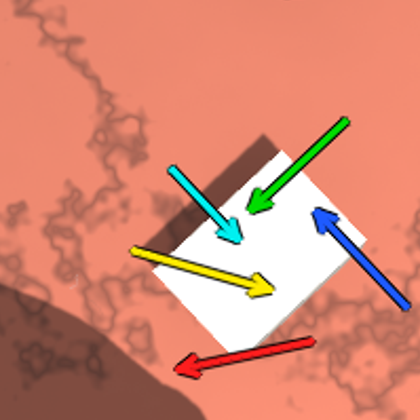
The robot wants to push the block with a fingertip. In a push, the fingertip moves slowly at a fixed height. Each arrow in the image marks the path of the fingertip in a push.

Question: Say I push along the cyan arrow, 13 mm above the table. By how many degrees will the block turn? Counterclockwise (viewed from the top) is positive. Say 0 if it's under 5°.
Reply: 0
